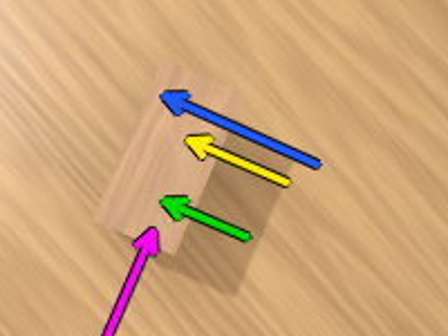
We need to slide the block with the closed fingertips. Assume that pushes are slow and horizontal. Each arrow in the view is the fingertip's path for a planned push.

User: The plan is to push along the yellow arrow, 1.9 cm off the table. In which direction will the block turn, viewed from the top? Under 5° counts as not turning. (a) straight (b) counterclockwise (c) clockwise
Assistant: b

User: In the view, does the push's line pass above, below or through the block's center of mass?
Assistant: Above it

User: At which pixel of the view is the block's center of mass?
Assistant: (167, 163)

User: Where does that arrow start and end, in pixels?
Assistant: From (286, 182) to (189, 140)
